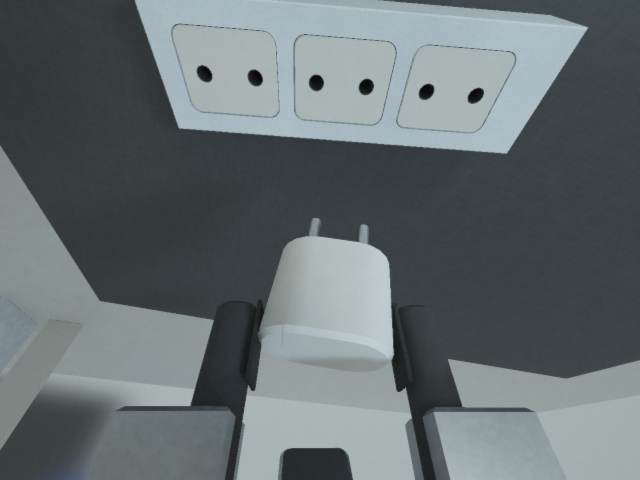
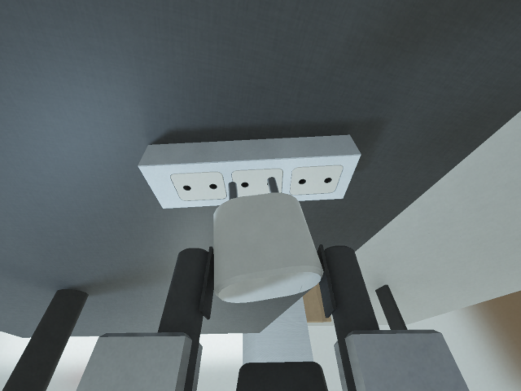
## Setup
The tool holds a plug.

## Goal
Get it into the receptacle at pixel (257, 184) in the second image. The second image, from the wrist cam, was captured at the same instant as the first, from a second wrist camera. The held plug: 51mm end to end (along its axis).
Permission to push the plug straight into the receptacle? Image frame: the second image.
Not yet. Swing the plug's back end 6 degrees to the left, pivoting on its tip. Shift the plug 3.5 mm to the right and 38.5 mm further from the camera. Then guide it straight in.
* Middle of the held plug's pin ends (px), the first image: [339, 224]
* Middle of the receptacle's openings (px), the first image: [341, 85]
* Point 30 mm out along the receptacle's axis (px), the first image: [342, 119]
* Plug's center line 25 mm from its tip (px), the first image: [333, 276]
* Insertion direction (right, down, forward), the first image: [0.04, -0.74, 0.67]
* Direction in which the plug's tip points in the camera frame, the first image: [0.14, -0.73, 0.67]
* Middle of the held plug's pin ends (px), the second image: [251, 181]
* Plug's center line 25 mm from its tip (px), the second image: [259, 224]
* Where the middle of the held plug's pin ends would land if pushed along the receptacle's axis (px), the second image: [250, 139]
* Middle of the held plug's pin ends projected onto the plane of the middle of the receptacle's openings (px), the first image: [338, 172]
